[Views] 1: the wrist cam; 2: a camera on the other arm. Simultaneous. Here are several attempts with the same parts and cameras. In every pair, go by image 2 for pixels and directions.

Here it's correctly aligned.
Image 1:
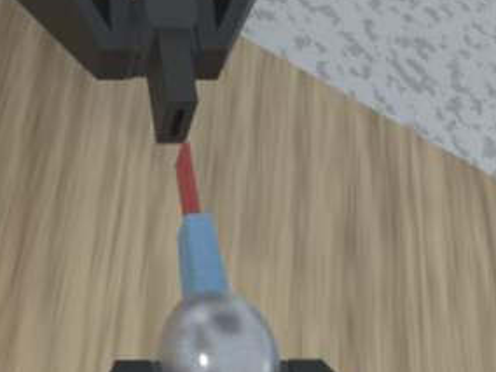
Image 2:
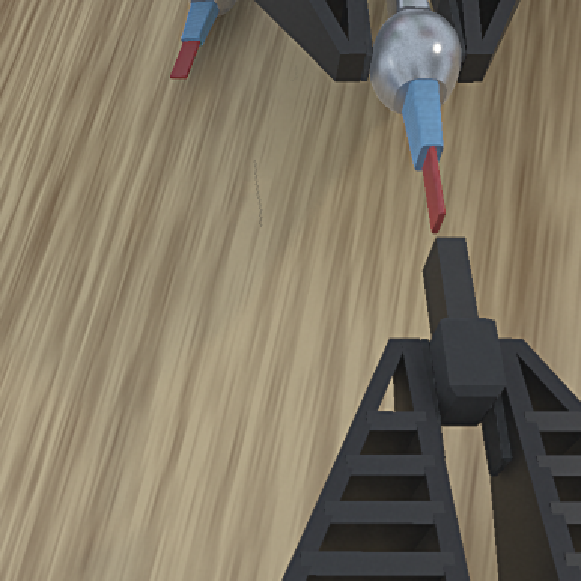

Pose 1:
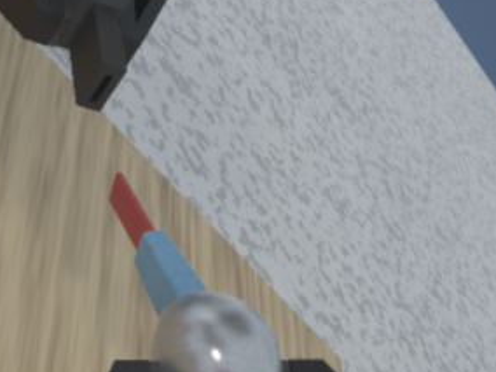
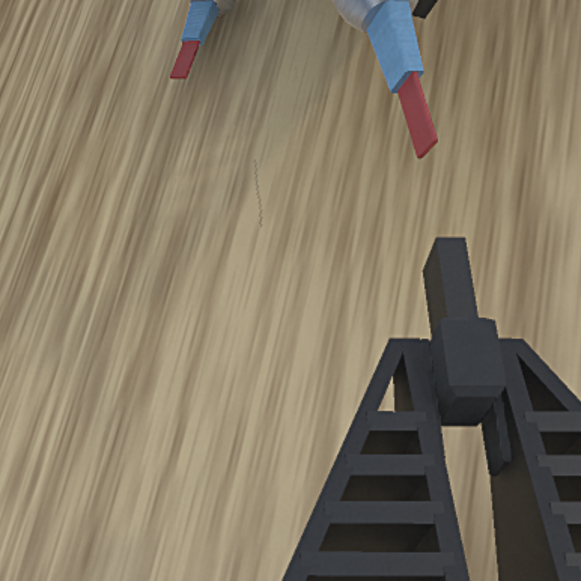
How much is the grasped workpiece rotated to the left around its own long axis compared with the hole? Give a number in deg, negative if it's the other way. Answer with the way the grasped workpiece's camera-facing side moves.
-15
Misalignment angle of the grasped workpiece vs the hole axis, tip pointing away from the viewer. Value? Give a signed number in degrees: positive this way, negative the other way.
14
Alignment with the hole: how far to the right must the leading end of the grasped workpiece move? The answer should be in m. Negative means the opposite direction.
0.0000

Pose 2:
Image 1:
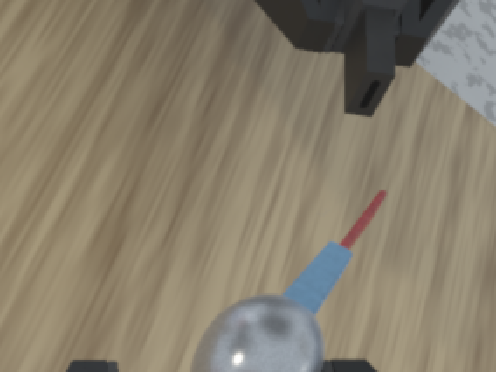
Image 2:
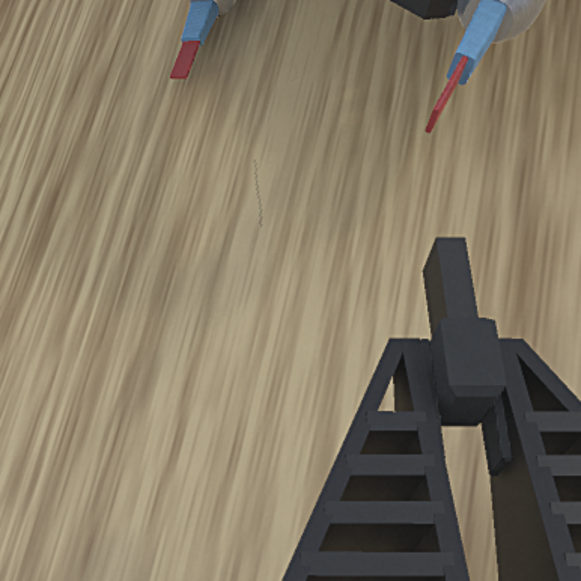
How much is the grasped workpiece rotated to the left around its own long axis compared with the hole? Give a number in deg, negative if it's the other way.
-2
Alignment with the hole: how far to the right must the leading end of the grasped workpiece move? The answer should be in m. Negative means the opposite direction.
-0.0012

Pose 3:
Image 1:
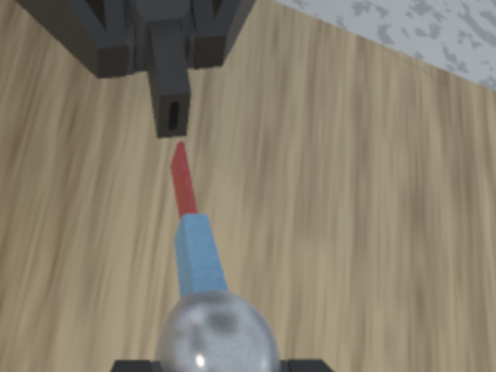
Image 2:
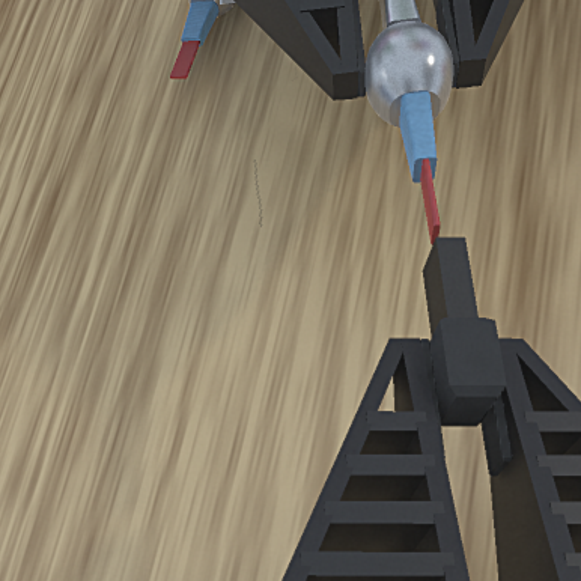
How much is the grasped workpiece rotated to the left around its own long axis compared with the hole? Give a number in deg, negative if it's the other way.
8
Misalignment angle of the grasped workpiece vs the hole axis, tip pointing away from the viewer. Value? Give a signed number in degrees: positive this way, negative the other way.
0
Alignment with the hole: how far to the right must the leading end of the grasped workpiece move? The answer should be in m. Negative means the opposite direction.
0.0006
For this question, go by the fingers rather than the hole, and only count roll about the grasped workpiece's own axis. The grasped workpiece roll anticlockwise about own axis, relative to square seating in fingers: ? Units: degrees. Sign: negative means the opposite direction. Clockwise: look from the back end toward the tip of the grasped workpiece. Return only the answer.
0

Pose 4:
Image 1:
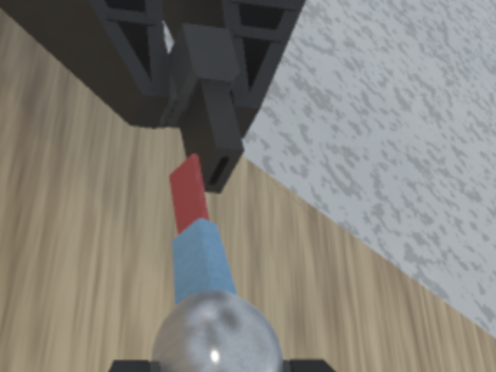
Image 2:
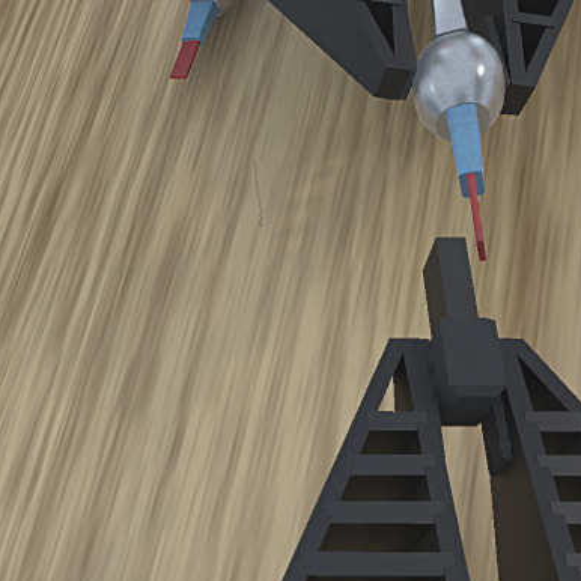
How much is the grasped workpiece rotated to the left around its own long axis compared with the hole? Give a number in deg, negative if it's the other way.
21
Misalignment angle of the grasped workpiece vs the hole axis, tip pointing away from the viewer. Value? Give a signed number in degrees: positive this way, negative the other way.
-1
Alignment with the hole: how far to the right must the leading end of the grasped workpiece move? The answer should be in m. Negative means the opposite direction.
-0.0050
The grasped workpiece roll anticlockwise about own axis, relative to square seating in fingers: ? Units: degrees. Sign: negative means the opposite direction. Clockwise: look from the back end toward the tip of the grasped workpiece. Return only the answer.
-30
